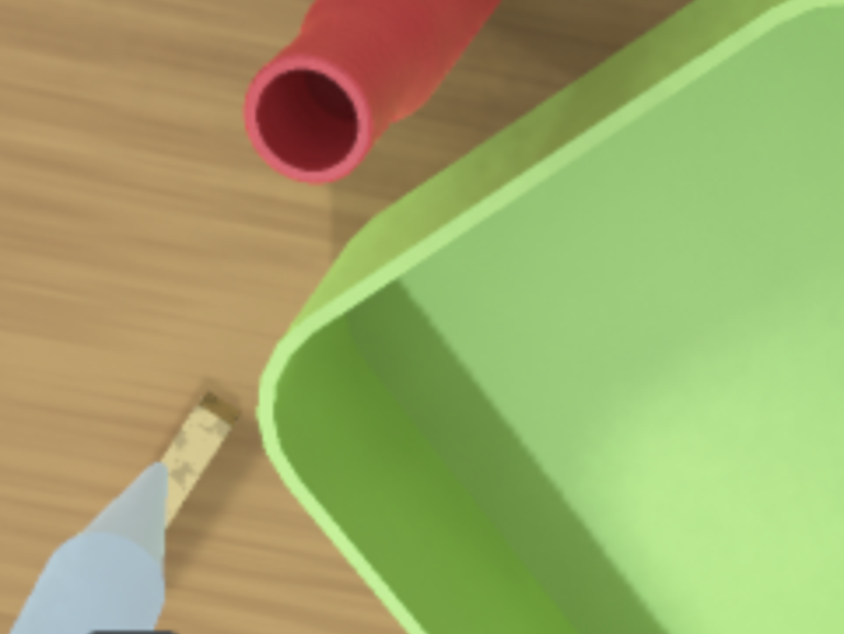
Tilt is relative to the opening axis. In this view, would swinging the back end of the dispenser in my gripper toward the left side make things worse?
No

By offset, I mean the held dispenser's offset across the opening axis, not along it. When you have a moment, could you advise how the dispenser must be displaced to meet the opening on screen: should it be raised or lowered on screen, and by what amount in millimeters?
Raised, 17 mm
